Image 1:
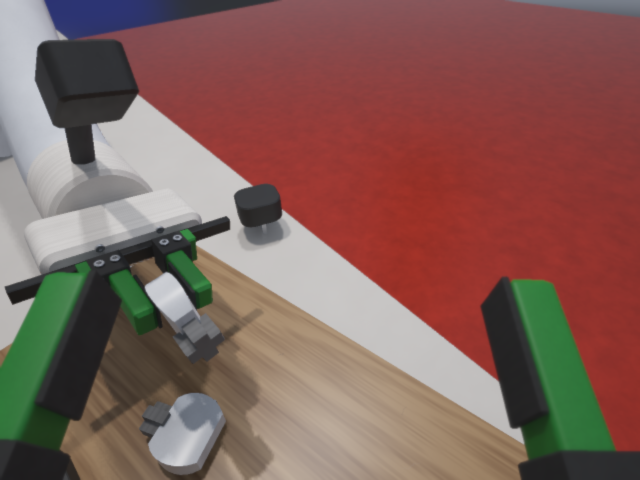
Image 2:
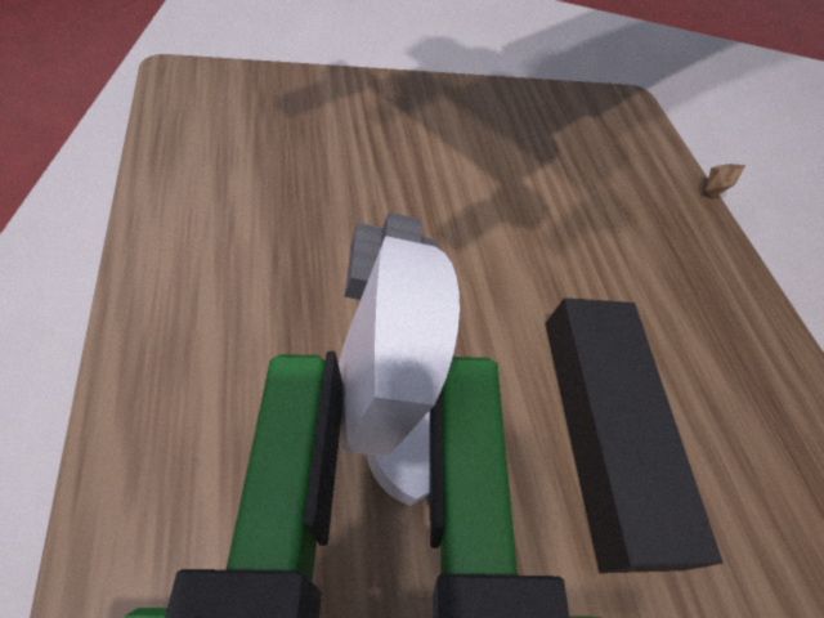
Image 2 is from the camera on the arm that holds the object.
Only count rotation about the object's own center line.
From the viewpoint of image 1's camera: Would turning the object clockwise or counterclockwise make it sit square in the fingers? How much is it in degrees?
clockwise, 17°

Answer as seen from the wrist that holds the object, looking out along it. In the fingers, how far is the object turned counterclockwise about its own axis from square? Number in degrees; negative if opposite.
-17

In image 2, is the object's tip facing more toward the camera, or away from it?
away
